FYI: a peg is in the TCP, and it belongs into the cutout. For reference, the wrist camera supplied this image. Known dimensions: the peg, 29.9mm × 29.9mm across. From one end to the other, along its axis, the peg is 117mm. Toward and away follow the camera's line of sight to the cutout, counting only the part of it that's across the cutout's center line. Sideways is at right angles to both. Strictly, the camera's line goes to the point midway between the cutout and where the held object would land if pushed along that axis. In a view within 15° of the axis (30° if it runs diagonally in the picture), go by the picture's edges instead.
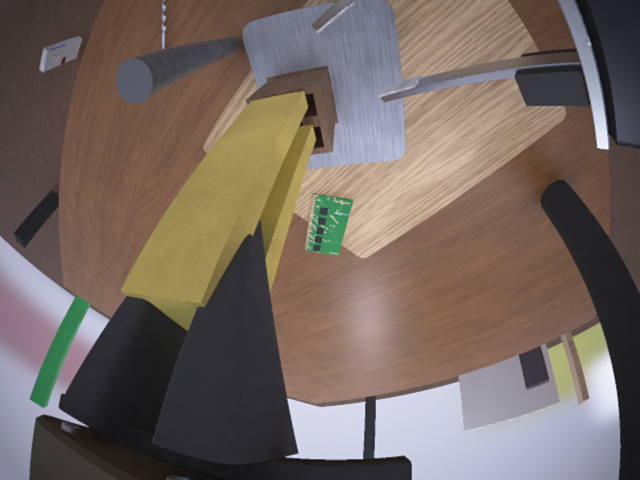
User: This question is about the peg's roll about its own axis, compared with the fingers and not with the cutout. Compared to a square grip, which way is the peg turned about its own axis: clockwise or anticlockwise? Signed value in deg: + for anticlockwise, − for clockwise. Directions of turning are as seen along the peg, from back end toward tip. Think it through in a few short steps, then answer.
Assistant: Across its tip, its midline runs from (259, 124) to (310, 116)
Square in the fingers, that would run from (259, 124) to (310, 115)
So it's rolled about 0°
So: 0
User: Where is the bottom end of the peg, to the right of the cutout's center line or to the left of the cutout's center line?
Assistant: Left
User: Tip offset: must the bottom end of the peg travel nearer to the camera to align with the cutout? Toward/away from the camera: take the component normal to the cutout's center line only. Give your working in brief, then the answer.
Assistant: Tip at (284, 119), cutout at (289, 125)
Gap along the axis ≈ 5.3 mm
Pushed straight in, it lands at (285, 116)
Its miss has a component of 6.2 px nearer to the camera
Scale that way ≈ 1.58 px/mm
Offset = 6.2 / 1.58 = 3.9 mm
So: No
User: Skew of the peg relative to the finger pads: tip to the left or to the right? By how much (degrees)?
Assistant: 8 degrees right
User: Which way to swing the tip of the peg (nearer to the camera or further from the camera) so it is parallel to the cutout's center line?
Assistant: Further
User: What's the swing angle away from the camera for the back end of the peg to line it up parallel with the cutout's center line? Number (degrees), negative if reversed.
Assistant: -7
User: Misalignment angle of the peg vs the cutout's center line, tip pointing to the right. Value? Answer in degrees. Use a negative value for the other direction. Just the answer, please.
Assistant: 0
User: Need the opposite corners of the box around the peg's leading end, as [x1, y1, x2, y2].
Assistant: [252, 92, 315, 144]
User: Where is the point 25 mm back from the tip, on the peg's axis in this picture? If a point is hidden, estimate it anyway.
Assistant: (271, 141)
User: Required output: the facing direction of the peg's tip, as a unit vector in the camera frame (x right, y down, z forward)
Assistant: [0.16, -0.78, 0.61]
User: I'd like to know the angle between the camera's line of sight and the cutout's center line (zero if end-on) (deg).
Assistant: 23
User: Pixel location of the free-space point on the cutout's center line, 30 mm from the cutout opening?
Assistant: (279, 147)
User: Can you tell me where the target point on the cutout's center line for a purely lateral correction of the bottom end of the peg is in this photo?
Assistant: (288, 129)
